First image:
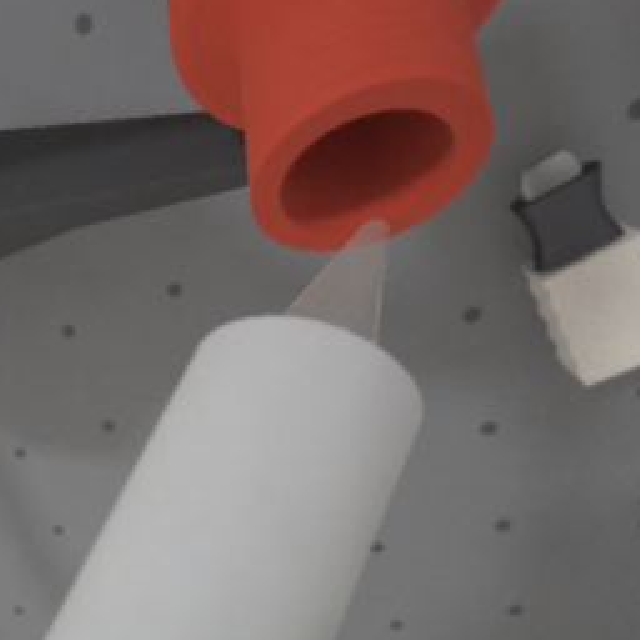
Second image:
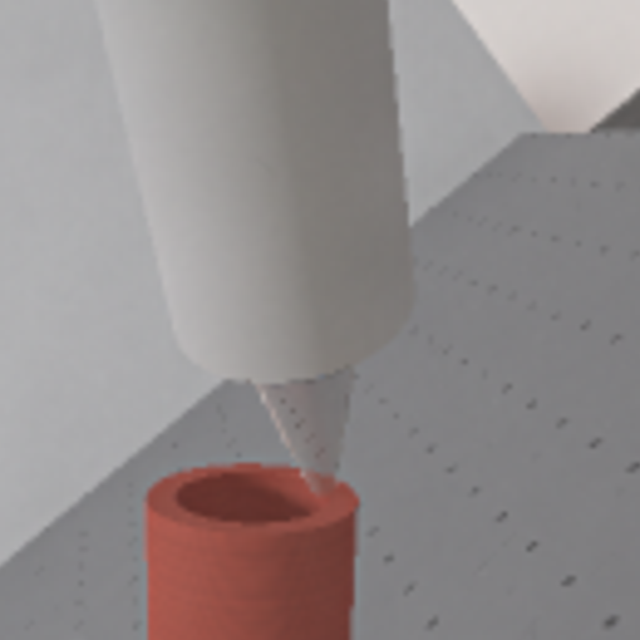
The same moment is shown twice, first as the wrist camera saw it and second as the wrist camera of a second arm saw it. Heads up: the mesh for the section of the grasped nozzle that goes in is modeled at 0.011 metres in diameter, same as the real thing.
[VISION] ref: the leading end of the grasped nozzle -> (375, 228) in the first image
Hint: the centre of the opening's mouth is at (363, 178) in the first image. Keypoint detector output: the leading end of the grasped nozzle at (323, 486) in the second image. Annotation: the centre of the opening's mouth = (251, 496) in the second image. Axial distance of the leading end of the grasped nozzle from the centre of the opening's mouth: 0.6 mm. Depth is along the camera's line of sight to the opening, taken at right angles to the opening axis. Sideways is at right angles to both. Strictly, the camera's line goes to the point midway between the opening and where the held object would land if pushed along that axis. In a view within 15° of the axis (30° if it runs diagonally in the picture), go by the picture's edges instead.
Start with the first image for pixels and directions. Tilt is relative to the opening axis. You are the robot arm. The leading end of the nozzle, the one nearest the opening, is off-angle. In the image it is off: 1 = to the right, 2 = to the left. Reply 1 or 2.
1

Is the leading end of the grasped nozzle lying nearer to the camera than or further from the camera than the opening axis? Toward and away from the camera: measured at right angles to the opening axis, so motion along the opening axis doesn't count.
Further

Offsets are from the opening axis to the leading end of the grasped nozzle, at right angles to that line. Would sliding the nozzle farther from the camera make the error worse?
Yes

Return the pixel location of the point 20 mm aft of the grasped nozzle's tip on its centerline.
(297, 397)

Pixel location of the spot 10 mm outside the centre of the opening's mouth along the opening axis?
(376, 274)

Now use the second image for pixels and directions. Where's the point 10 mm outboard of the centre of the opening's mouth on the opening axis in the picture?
(253, 385)

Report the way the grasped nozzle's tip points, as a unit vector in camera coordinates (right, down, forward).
[0.20, 0.68, 0.71]

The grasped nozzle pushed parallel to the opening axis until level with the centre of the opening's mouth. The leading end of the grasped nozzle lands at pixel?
(323, 493)

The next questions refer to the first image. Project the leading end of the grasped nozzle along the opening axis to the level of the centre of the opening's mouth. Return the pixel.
(375, 223)
